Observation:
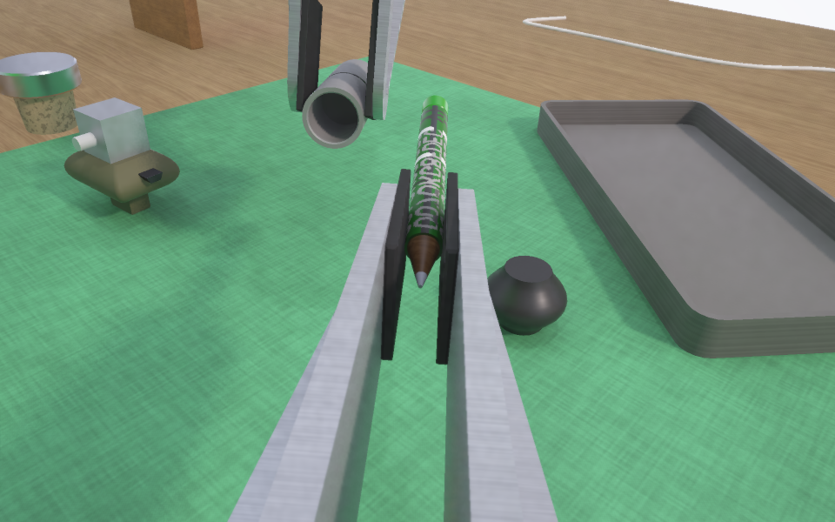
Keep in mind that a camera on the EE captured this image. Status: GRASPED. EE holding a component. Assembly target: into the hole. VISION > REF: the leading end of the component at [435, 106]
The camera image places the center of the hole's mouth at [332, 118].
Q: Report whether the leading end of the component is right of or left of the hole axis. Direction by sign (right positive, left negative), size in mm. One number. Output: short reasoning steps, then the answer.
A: Leading end at [435, 106], hole at [332, 118]
Gap along the axis ≈ 1.2 mm
Pushed straight in, it lands at [435, 105]
Its miss has a component of 103.0 px right
Scale that way ≈ 3.39 px/mm
Offset = 103.0 / 3.39 = 30.4 mm
Answer: 30.4

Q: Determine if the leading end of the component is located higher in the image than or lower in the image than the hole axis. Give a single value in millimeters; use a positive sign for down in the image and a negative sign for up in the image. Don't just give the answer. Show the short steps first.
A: Leading end at [435, 106], hole at [332, 118]
Gap along the axis ≈ 1.2 mm
Pushed straight in, it lands at [435, 105]
Its miss has a component of 14.0 px up in the image
Scale that way ≈ 3.4 px/mm
Offset = 14.0 / 3.4 = 4.1 mm
Answer: -4.1

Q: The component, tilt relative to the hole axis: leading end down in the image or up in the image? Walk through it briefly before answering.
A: Leading end at [435, 106]
50 mm back along its center line: [428, 190]
If it were straight, that would be at [430, 157]
The difference has a component of 33.5 px down in the image
At about 4.3 px/mm, that's 33.5 / 4.3 = 7.8 mm
Its rear end leans asin(7.8 / 50) = 9° that way, so its leading end points up in the image
Answer: up

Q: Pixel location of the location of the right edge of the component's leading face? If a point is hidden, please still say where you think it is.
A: [444, 106]

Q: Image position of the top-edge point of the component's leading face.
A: [435, 97]

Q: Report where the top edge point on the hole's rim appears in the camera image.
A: [331, 93]

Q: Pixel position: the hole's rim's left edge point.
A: [307, 118]

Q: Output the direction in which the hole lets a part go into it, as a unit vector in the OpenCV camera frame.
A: [0.04, -0.44, 0.90]

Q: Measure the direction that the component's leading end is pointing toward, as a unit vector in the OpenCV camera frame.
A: [0.05, -0.57, 0.82]

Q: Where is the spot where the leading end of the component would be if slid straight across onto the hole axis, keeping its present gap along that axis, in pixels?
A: [332, 119]
